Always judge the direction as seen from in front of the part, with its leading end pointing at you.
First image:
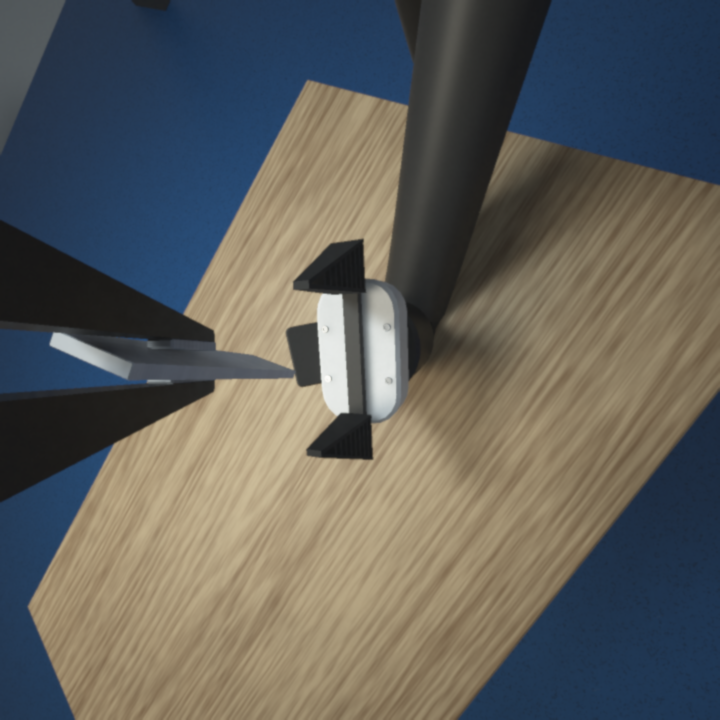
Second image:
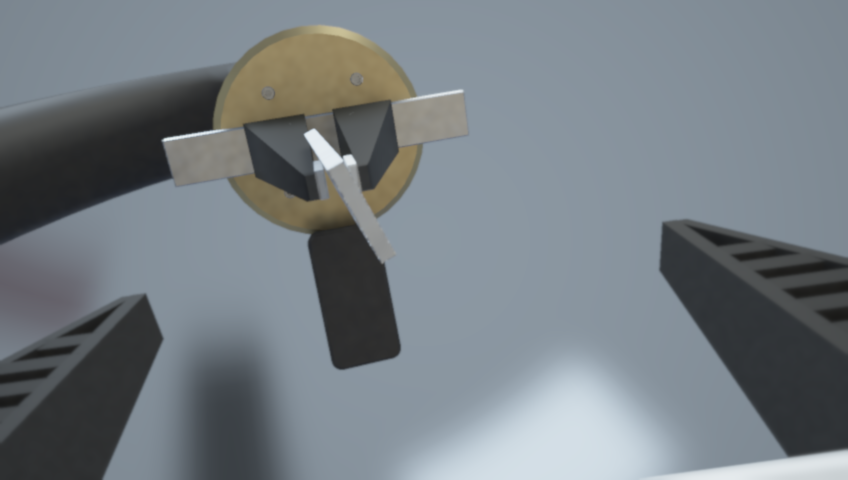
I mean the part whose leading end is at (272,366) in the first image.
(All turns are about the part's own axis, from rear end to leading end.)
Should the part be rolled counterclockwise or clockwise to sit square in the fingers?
clockwise
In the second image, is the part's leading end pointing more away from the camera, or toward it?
toward
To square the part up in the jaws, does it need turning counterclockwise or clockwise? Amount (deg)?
clockwise, 19°
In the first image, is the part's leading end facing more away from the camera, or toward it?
away
